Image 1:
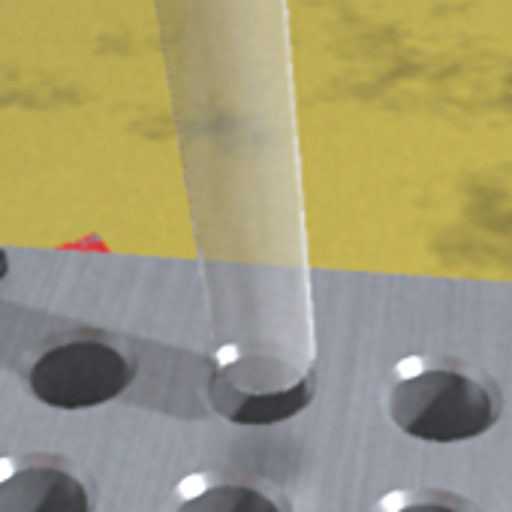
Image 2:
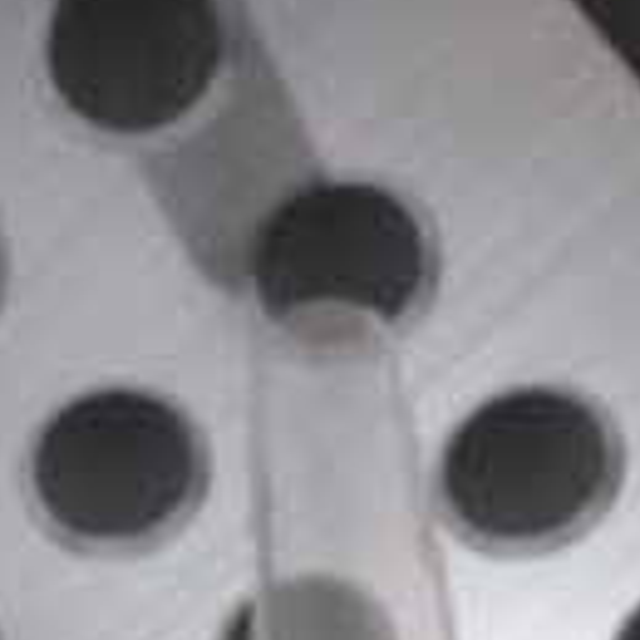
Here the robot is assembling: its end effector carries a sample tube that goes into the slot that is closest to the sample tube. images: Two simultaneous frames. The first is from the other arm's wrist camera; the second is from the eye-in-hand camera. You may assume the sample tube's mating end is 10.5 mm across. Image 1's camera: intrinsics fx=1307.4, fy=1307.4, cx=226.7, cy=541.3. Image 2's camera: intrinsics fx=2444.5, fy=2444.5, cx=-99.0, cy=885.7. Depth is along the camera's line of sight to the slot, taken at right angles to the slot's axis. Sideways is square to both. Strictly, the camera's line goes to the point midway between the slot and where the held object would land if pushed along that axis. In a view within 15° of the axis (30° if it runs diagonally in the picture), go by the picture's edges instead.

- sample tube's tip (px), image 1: (265,361)
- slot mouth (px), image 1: (255,382)
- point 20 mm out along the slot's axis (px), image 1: (252,235)
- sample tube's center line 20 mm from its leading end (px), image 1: (246,211)
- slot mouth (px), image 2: (341,270)
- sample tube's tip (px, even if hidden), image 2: (324,371)
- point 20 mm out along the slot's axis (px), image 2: (389,379)
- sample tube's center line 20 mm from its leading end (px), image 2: (338,496)
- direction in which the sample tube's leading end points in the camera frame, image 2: [0.10, -0.54, 0.83]
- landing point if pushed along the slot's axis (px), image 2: (309,333)
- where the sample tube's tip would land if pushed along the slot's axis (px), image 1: (266,410)
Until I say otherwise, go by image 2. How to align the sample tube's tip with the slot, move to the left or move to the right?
right
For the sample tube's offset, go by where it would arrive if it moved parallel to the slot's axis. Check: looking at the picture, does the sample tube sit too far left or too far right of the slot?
Too far left
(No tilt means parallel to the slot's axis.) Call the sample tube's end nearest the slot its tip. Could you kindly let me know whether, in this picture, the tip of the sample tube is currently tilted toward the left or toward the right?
The tip is tilted toward the right.
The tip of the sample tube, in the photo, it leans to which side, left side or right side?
right
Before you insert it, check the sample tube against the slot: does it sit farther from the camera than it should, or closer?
Farther
